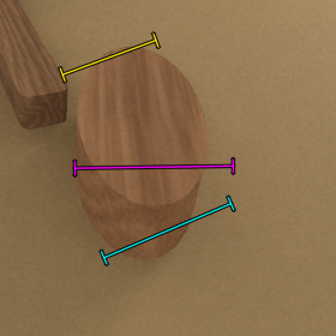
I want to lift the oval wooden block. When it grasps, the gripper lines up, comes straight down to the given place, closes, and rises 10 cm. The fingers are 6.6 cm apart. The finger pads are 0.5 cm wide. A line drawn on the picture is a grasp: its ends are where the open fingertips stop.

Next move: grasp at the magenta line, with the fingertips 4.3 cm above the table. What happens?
The fingers miss it, and close on air.
